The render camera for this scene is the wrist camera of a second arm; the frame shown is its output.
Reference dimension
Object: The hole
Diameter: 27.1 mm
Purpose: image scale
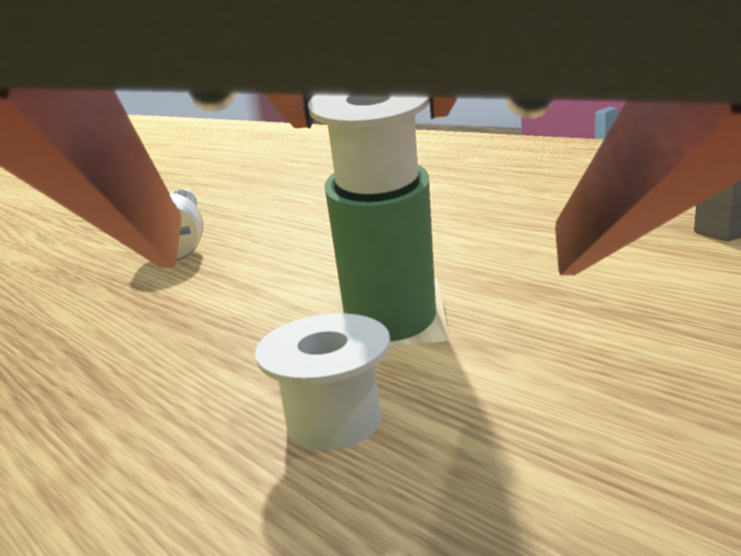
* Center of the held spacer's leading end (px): (376, 174)
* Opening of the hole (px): (376, 180)
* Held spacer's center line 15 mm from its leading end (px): (371, 128)
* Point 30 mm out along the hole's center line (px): (366, 86)
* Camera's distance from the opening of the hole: 20.9 cm
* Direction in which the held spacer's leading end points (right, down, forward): [0.10, 0.82, 0.56]
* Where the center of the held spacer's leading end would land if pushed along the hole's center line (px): (377, 180)
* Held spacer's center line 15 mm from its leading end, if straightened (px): (371, 128)
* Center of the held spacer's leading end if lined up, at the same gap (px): (375, 174)
